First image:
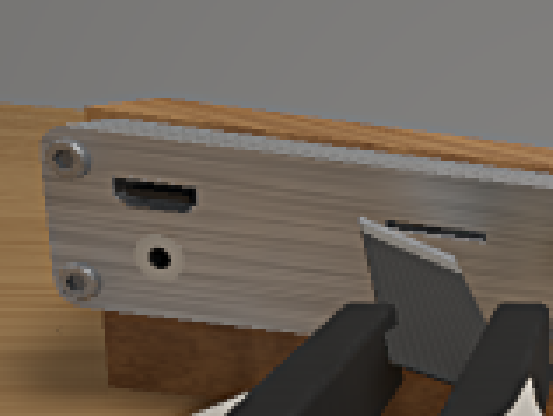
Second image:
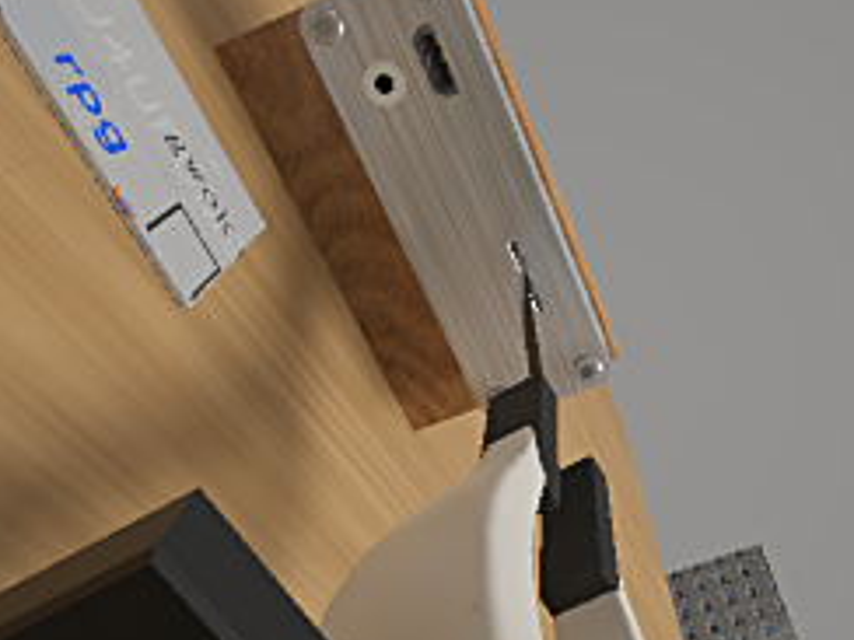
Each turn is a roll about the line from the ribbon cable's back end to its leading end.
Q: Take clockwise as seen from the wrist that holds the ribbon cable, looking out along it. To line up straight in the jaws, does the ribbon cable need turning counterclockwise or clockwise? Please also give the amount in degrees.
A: counterclockwise, 31 deg
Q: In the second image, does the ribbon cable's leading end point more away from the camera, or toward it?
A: away
